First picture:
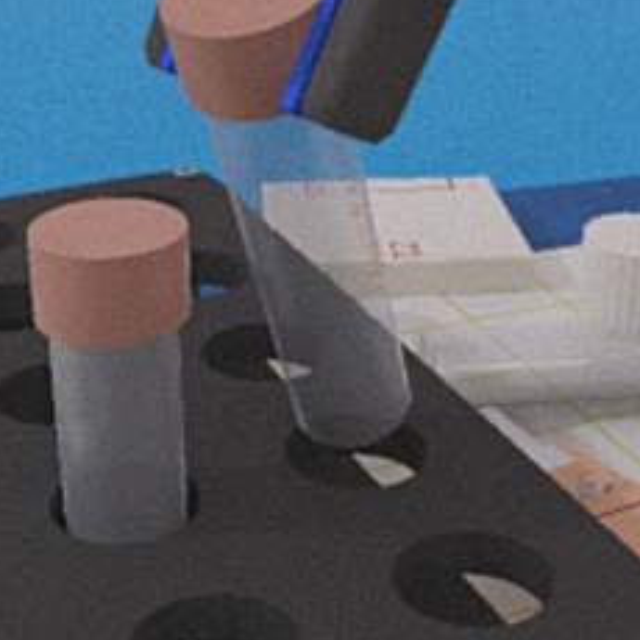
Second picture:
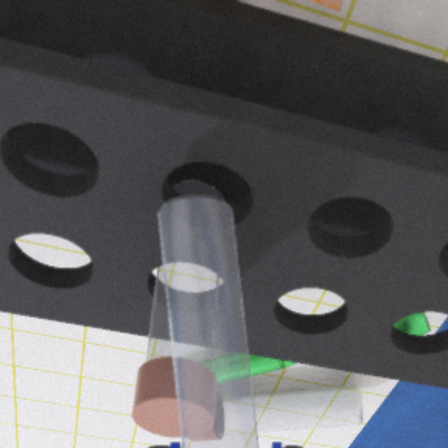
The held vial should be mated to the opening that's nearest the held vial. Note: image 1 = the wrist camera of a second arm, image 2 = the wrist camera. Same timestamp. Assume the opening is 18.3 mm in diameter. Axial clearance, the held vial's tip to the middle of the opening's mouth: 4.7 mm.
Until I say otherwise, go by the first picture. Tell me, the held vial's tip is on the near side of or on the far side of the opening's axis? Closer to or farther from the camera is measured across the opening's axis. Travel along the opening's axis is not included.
Far side
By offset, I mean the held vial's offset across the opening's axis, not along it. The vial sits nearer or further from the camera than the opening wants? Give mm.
Further, 2.5 mm.
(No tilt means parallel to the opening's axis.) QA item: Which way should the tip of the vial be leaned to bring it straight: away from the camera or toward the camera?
The tip should be leaned 20.0° toward the camera.
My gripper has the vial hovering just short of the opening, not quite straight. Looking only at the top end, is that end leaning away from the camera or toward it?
Toward the camera.
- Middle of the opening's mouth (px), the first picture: [355, 449]
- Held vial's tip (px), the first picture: [354, 407]
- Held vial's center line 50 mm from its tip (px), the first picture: [271, 88]
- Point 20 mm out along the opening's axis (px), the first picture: [358, 304]
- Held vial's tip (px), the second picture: [194, 208]
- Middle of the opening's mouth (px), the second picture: [207, 197]
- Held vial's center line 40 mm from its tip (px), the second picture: [216, 408]
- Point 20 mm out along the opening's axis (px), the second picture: [200, 275]
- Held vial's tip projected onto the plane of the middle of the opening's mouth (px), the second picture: [196, 191]
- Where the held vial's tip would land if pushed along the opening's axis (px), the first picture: [353, 439]
